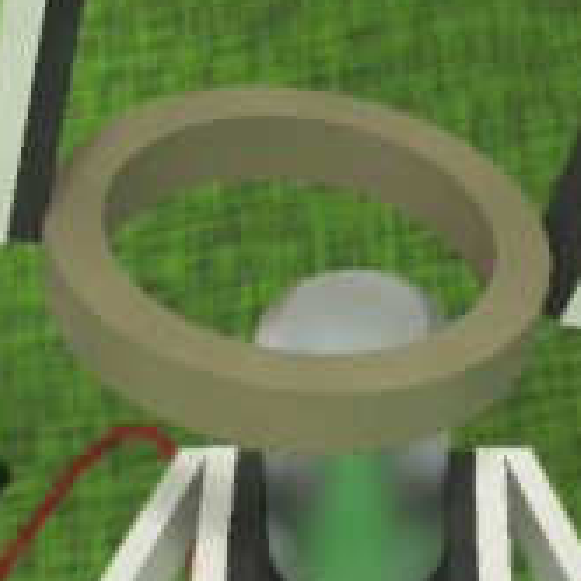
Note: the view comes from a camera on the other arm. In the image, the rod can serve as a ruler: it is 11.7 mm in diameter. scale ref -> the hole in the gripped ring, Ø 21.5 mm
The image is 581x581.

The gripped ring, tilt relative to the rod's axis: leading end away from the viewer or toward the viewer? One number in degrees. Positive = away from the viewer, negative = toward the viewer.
-8.0
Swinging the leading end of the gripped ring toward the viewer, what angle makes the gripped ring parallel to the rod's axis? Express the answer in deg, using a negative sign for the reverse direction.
-8.0
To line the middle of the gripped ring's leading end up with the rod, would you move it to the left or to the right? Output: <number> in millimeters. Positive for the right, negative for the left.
3
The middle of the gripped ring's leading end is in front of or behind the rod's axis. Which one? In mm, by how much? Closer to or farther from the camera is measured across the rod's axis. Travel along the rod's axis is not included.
in front, 3 mm
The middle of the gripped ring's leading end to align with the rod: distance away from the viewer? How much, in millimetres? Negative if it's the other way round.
3
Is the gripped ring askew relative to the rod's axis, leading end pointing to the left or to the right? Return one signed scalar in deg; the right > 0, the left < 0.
-7.7
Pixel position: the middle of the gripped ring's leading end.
(293, 290)
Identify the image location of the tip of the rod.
(354, 321)
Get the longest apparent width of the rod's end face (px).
147 px
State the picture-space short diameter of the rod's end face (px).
107 px
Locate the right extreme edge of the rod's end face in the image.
(428, 320)
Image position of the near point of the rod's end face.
(356, 376)
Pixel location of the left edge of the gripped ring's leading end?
(42, 269)
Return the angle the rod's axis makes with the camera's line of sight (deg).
43.5°
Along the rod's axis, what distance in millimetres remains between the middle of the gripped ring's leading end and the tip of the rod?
6 mm
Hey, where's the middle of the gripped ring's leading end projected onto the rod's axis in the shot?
(353, 249)
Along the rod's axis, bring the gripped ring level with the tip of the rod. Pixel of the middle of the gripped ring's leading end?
(296, 362)
